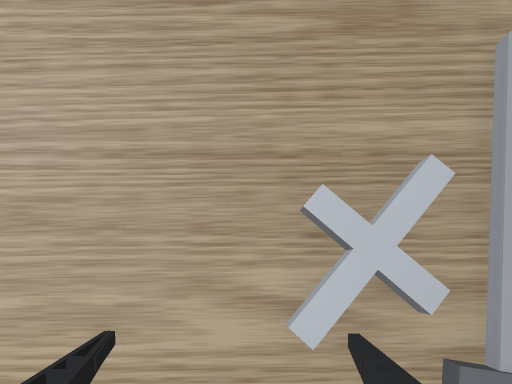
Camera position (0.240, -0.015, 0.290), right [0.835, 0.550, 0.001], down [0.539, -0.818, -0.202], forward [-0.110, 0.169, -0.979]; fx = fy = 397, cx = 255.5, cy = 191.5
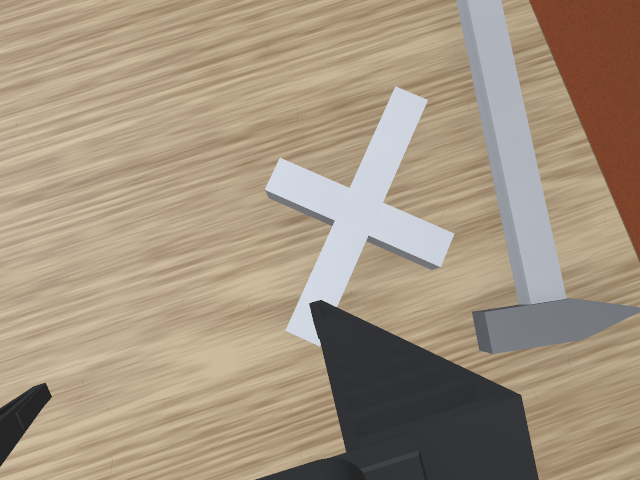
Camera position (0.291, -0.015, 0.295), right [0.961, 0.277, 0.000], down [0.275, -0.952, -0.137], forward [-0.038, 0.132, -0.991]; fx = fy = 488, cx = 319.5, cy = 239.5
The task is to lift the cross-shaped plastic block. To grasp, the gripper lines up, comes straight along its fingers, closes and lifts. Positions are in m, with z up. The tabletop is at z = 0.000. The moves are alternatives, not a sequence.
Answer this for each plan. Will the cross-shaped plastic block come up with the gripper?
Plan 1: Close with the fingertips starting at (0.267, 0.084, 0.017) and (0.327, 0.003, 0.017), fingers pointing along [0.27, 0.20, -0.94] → Yes.
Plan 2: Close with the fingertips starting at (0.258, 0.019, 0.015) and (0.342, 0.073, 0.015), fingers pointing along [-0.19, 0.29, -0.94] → Yes.
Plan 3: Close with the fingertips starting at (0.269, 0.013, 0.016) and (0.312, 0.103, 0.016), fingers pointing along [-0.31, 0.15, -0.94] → No.
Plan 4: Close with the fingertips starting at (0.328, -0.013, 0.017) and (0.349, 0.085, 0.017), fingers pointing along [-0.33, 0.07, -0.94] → Yes.
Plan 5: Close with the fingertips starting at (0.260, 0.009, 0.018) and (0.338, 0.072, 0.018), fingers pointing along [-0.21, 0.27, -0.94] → Yes.
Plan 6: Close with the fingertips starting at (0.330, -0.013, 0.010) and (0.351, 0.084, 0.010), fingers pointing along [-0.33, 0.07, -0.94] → Yes.
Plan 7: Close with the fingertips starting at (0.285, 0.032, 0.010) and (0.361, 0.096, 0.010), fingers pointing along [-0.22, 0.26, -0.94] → No.
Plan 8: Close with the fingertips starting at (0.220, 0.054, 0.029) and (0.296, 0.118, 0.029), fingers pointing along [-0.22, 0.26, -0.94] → No.
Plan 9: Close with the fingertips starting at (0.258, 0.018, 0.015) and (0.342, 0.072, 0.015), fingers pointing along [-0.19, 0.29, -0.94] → Yes.
